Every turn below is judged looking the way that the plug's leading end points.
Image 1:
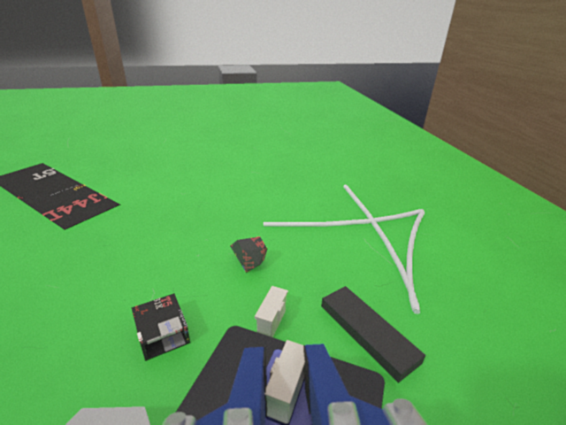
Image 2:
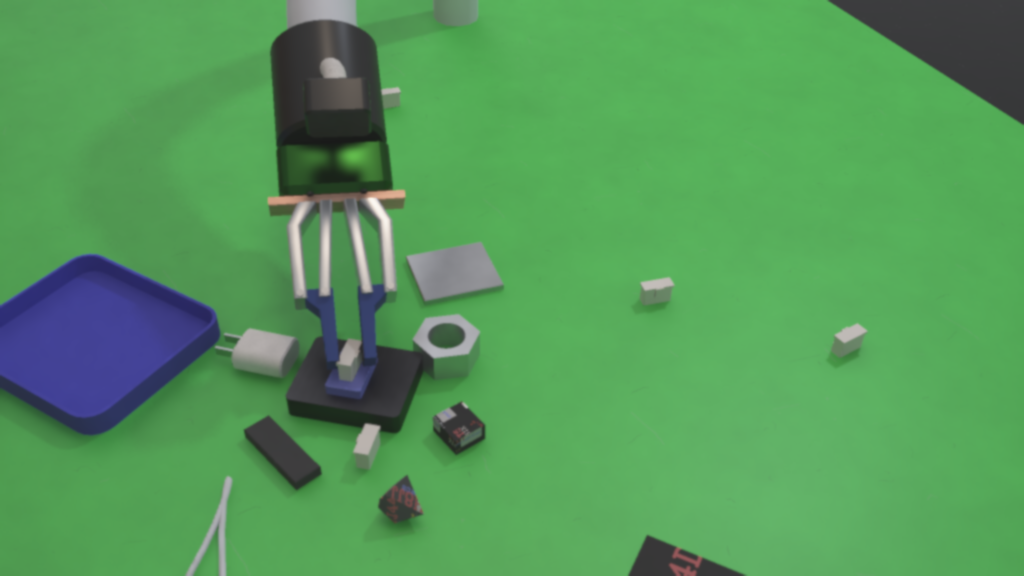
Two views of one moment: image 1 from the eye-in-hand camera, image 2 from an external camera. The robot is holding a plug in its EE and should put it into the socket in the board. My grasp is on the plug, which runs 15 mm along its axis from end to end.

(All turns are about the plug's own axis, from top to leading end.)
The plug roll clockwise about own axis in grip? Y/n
Yes
